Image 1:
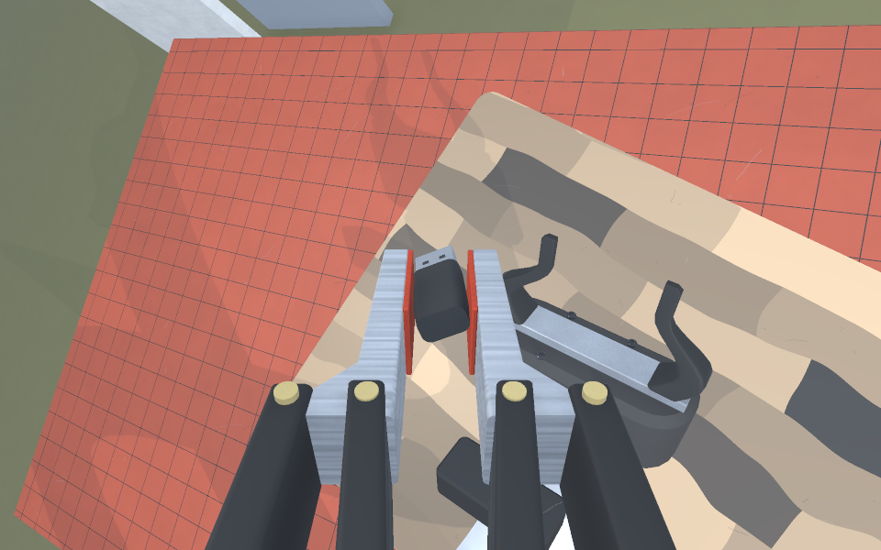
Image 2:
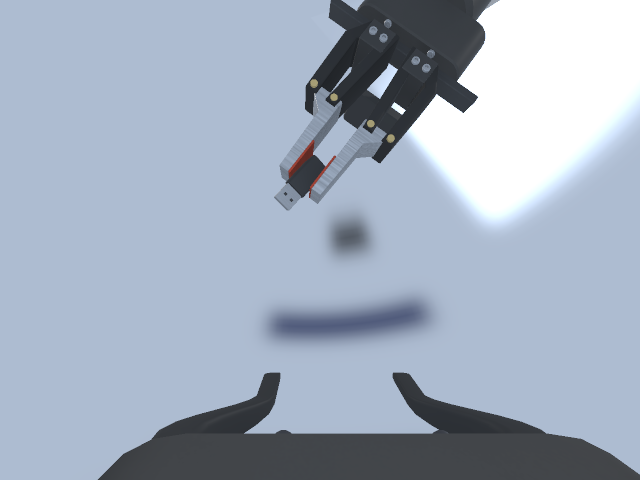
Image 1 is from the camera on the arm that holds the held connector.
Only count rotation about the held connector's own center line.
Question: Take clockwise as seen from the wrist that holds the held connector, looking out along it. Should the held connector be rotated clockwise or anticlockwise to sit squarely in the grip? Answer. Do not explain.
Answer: Clockwise
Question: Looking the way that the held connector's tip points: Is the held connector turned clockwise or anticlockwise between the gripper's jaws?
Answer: Anticlockwise
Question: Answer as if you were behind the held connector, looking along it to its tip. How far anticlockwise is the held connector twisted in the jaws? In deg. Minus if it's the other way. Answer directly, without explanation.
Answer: 21
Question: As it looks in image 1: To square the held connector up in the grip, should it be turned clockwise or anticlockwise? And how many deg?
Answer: Clockwise, 21°
